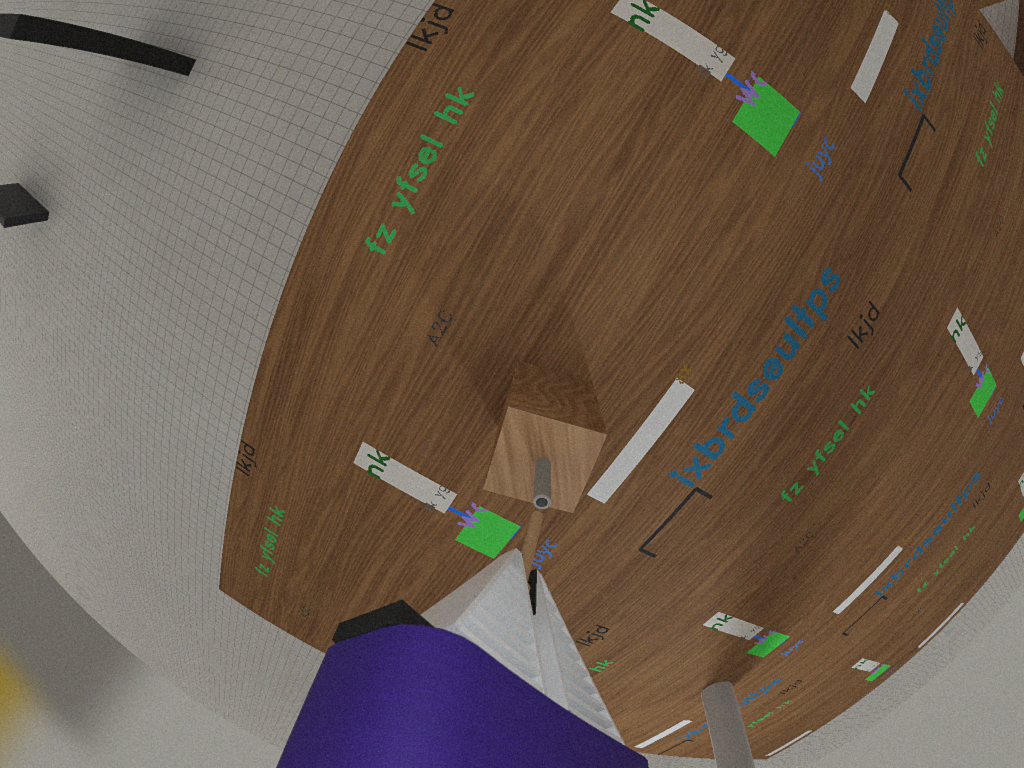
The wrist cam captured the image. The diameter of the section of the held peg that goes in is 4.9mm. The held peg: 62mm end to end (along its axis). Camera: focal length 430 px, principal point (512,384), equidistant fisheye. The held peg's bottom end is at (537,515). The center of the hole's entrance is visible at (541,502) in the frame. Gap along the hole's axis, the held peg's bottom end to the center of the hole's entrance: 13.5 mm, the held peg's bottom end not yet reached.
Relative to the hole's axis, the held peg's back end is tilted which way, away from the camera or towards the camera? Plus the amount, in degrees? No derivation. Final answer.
1° towards
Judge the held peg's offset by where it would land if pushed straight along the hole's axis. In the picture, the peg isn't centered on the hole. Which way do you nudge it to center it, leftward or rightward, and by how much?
Rightward, 2 mm
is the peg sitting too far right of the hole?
no
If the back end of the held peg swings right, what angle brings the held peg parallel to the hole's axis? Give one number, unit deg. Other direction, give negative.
7
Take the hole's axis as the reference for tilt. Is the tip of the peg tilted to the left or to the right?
The tip is tilted to the right.
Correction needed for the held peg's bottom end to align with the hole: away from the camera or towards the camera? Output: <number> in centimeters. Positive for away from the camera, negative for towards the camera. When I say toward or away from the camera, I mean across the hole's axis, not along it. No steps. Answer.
0.3
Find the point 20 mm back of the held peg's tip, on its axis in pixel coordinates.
(529,545)
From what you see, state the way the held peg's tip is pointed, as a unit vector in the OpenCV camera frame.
[0.19, -0.33, 0.93]
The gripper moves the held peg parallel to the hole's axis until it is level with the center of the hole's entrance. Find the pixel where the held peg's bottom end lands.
(538,497)
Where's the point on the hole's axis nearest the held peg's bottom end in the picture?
(541,520)
